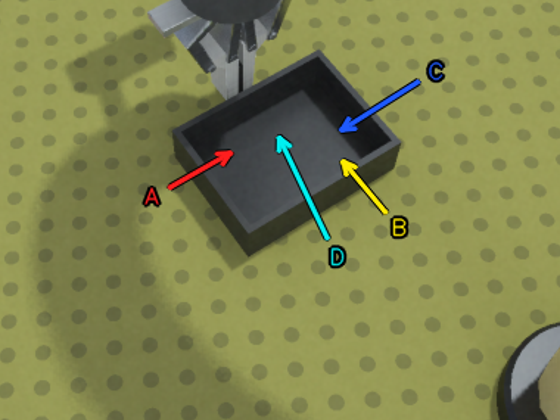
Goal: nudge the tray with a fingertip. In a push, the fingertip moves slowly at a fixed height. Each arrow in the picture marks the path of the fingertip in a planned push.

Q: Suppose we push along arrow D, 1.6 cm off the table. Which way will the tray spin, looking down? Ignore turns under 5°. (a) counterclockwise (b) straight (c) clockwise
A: b
